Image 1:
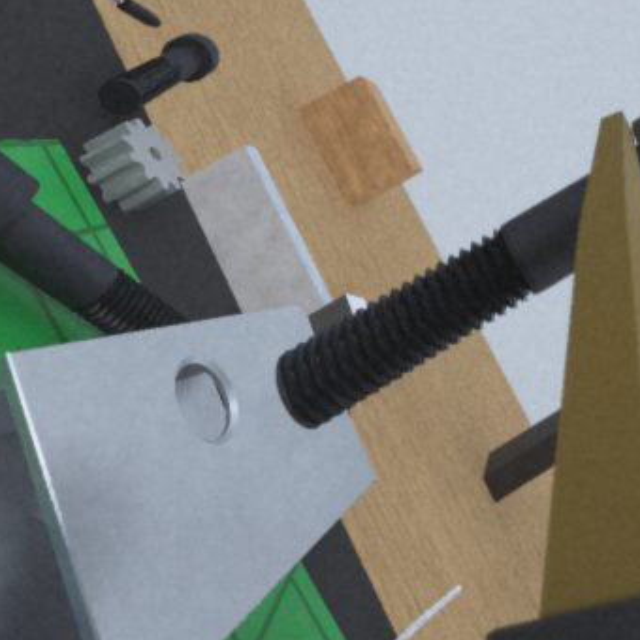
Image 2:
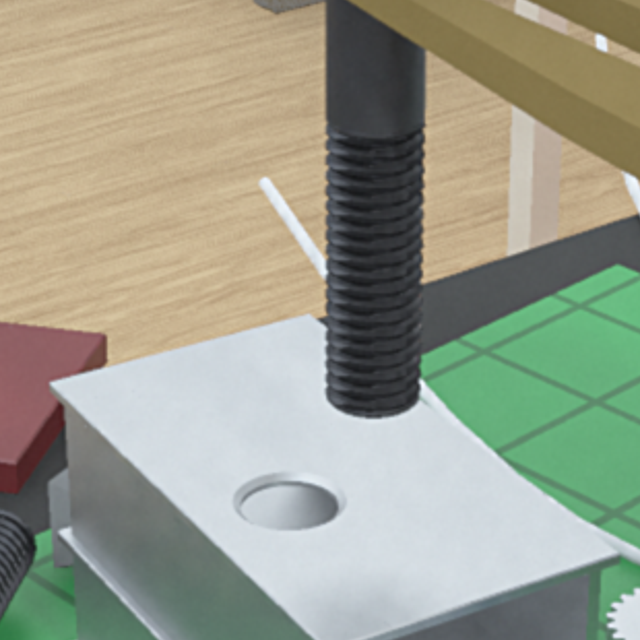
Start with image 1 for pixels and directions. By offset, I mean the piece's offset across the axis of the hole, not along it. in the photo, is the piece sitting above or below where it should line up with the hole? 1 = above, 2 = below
2

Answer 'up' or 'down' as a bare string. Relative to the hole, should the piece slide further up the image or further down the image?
up

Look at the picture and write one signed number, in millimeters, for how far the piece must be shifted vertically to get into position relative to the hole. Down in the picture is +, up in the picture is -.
-10.0 mm

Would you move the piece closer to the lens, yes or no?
No

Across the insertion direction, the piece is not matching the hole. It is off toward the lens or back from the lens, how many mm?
Toward the lens, 15.8 mm.
